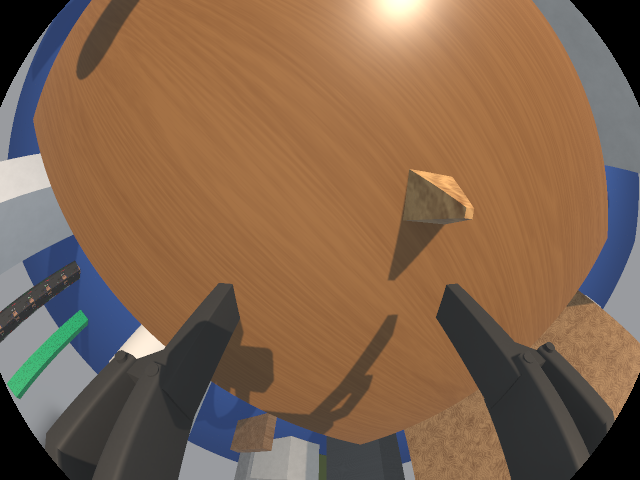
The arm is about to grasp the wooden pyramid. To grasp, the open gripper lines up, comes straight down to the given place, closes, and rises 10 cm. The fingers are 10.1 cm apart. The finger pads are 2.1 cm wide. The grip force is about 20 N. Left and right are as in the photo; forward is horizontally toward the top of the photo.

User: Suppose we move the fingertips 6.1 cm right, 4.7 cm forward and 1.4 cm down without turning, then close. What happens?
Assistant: It's held firmly, and lifts cleanly.

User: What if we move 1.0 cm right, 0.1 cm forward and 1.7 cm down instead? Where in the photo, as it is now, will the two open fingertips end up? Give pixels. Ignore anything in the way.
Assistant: (264, 284) and (442, 283)

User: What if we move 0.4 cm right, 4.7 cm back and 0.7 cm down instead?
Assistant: (262, 356) and (420, 353)

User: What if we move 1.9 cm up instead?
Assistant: (221, 328) and (458, 325)
